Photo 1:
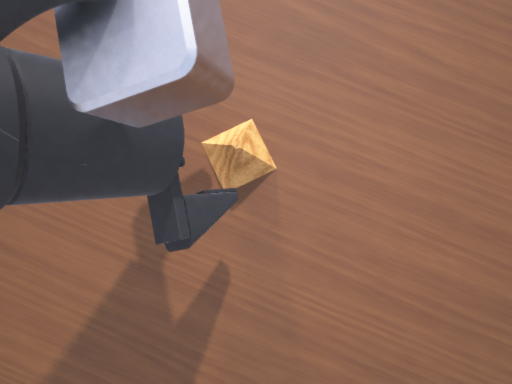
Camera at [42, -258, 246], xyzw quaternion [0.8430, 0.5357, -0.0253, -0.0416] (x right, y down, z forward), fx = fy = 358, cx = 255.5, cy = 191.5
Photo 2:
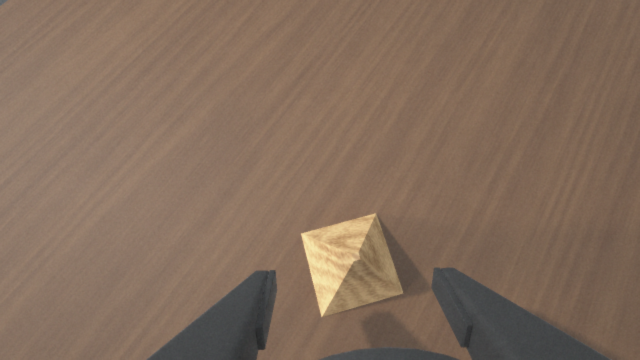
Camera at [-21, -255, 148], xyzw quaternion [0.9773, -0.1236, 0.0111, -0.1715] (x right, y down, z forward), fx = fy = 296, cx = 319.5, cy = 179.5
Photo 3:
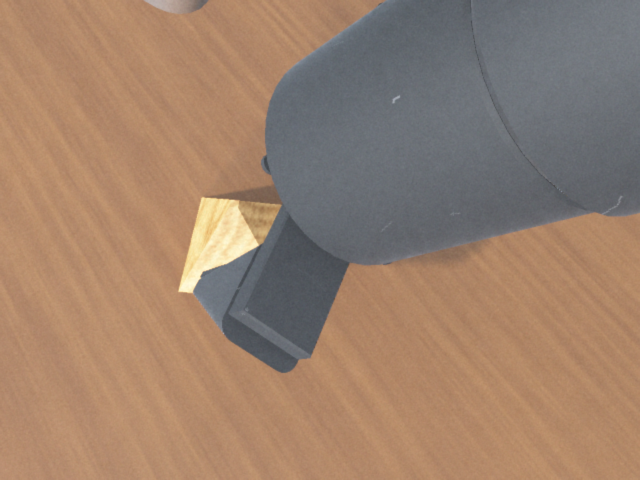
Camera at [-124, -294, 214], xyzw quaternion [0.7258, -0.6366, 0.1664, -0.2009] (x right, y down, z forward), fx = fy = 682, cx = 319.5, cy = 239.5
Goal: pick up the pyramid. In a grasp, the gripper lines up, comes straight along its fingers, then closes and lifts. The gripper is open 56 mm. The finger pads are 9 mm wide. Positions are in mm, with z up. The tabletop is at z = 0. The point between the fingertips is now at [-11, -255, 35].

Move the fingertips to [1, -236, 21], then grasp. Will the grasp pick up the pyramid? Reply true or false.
false
